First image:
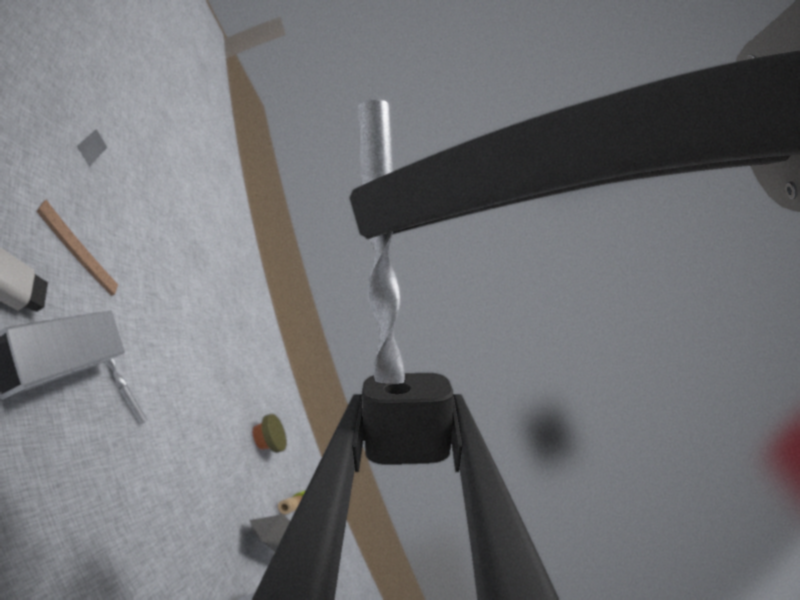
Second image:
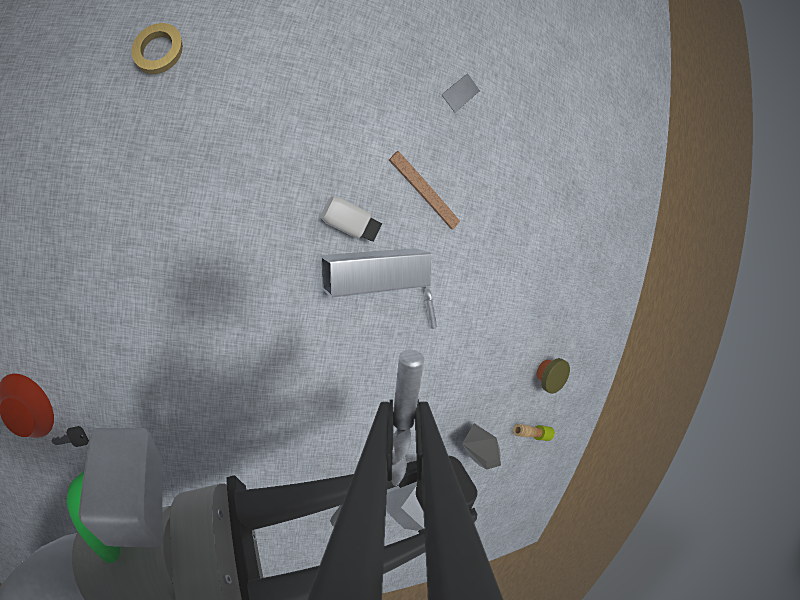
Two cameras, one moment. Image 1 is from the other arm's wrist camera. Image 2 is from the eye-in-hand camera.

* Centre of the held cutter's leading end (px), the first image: (389, 381)
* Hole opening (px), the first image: (397, 388)
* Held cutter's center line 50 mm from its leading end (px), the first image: (376, 174)
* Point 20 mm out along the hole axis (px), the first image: (396, 326)
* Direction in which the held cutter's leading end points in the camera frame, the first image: [0.06, 0.99, 0.11]
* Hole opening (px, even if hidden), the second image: (440, 478)
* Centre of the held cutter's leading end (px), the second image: (395, 478)
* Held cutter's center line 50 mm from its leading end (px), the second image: (406, 399)
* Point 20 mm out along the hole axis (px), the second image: (445, 456)
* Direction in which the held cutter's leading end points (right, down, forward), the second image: [-0.08, 0.85, 0.51]
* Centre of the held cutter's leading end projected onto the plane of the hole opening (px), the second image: (394, 490)
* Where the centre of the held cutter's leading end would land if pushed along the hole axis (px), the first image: (390, 422)
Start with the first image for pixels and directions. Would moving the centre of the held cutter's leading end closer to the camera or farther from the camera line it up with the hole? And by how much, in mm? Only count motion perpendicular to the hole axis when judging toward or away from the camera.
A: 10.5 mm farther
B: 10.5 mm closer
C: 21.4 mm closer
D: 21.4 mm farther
D
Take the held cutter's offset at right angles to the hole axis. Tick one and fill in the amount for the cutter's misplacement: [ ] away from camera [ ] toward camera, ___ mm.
Toward camera, 21.4 mm
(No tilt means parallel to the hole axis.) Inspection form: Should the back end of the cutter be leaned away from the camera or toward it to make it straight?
The back end should be leaned 5° toward the camera.
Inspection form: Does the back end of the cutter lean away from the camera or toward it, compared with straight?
The back end leans 5° away from the camera.
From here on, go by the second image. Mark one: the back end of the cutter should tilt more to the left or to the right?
left
